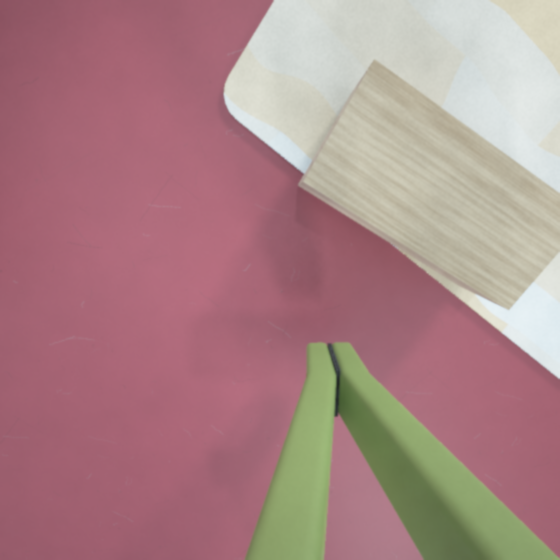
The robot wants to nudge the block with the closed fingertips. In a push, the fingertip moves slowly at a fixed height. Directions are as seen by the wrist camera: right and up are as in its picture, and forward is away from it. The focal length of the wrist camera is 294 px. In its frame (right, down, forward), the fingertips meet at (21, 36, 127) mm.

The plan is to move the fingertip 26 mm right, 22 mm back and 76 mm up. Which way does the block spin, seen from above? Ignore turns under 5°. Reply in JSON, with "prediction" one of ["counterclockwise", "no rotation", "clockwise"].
{"prediction": "clockwise"}
